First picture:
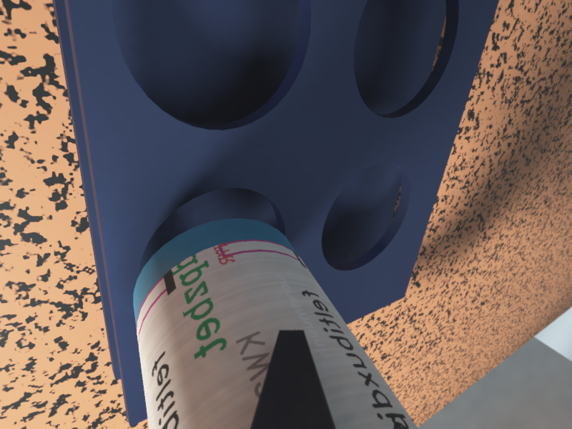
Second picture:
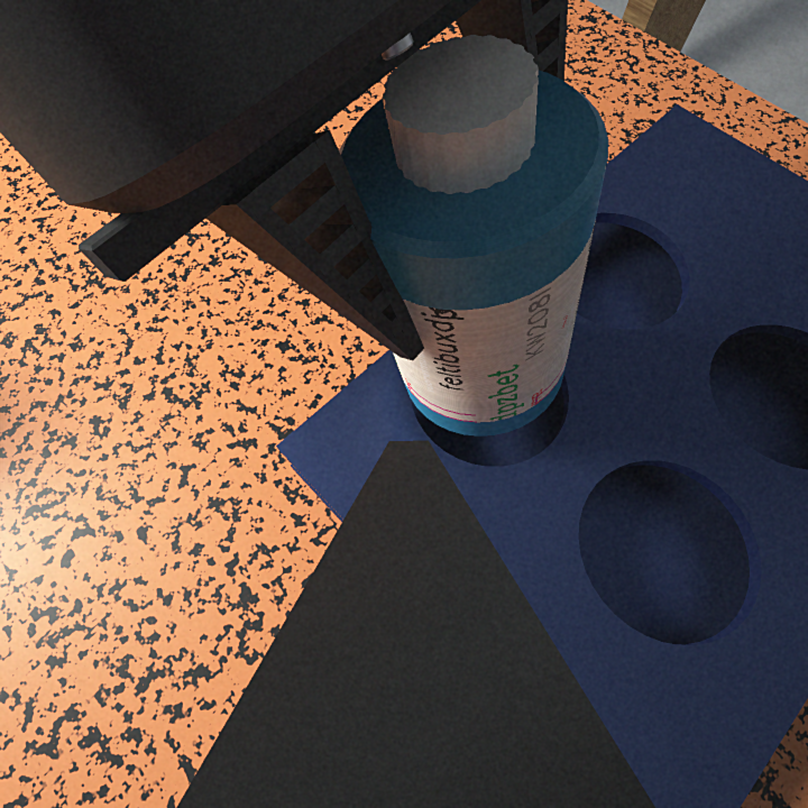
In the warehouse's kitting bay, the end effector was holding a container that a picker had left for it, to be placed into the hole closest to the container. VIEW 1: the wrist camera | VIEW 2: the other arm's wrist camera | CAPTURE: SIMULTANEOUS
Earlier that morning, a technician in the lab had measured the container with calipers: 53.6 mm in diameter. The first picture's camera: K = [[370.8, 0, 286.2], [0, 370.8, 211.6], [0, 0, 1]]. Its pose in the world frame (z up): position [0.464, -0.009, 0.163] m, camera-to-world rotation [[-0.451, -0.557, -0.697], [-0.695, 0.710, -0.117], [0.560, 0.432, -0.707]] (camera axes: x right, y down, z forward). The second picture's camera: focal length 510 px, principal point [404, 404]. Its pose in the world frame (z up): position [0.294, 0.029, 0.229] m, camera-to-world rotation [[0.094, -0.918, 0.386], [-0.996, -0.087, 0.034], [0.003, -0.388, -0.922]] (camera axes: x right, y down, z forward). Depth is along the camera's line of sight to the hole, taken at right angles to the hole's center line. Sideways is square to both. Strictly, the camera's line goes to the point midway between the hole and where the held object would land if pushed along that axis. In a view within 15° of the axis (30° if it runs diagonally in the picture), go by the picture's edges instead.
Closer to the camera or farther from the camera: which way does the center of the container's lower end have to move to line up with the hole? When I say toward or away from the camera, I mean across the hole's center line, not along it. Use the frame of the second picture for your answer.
closer

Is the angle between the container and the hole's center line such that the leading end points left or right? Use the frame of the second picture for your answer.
right
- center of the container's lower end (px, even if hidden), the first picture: [219, 282]
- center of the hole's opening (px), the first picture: [220, 260]
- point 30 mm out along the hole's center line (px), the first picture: [263, 312]
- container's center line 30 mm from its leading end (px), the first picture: [249, 357]
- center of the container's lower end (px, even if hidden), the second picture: [481, 365]
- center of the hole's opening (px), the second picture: [489, 389]
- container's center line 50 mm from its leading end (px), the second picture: [473, 266]
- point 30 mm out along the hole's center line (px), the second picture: [504, 349]
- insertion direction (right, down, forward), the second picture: [0.00, 0.39, 0.92]
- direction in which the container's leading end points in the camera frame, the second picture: [0.18, 0.44, 0.88]
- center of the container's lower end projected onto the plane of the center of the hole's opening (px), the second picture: [477, 379]
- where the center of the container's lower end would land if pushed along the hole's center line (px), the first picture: [205, 264]

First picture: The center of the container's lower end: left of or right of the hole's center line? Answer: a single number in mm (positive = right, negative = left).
-4.9
